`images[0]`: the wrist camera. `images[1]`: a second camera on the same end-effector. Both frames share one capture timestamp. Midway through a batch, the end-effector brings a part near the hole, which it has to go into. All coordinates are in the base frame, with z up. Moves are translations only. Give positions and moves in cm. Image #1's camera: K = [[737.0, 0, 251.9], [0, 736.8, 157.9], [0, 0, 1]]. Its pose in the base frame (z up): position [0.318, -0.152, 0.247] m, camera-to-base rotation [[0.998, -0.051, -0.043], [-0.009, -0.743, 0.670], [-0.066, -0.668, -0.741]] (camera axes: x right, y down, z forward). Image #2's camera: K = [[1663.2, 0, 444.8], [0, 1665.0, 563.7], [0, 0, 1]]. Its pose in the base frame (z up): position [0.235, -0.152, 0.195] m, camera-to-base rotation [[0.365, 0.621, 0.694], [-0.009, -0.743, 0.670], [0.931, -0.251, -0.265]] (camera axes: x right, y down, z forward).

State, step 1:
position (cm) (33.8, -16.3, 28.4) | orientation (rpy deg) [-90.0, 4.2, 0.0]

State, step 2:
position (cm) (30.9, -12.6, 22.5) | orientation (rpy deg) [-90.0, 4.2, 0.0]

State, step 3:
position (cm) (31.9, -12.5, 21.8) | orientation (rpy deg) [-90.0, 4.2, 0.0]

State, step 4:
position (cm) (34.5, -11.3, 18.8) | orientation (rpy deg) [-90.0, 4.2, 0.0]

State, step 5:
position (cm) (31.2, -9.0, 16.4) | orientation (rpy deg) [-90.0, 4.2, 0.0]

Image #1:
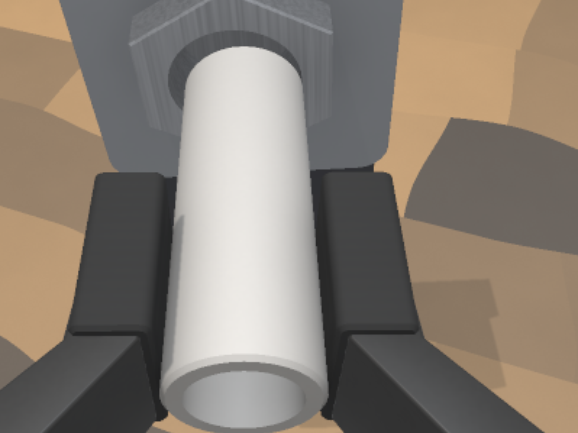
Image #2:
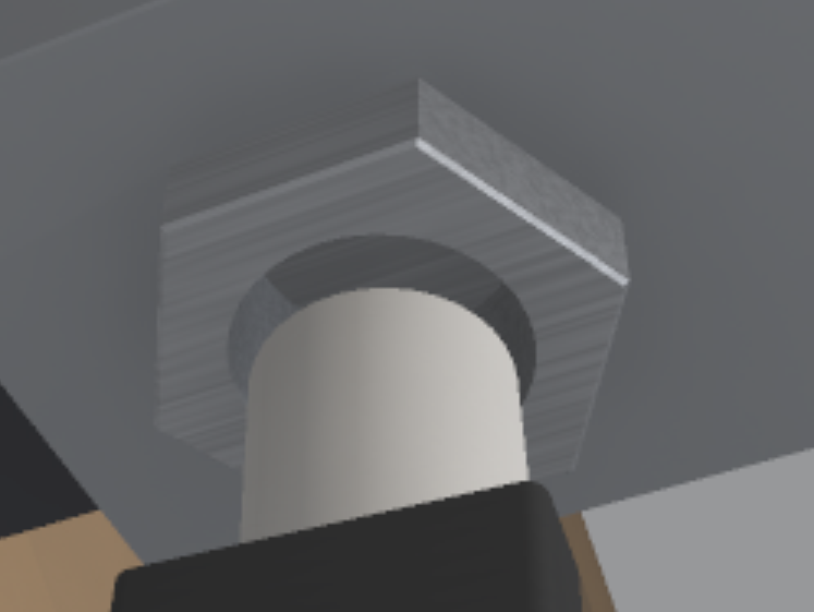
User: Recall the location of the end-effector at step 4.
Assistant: (34.5, -11.3, 18.8)

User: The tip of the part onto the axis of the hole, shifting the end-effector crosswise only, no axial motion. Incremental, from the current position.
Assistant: (-0.2, 0.0, 0.0)
